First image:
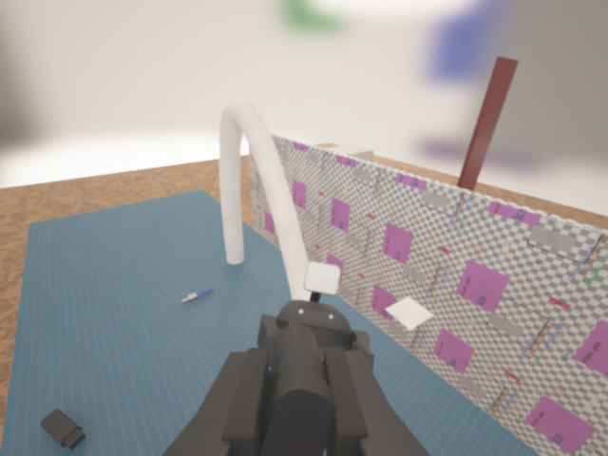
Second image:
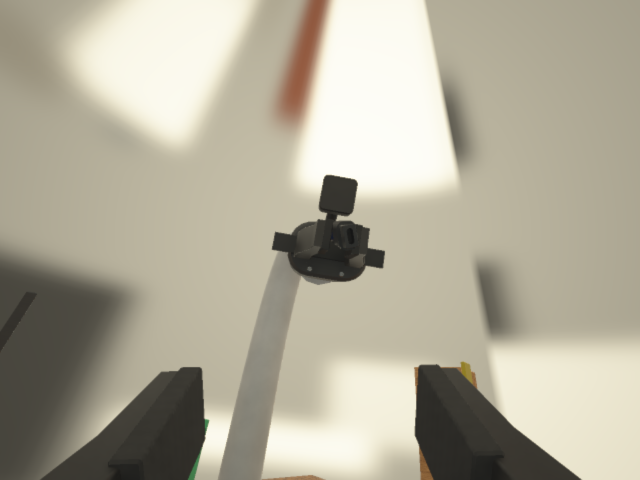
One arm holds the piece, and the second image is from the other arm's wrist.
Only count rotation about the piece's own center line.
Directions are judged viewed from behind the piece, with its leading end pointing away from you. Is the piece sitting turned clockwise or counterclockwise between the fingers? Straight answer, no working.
Clockwise
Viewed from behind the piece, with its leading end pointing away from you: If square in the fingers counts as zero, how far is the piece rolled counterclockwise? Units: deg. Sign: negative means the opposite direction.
-20
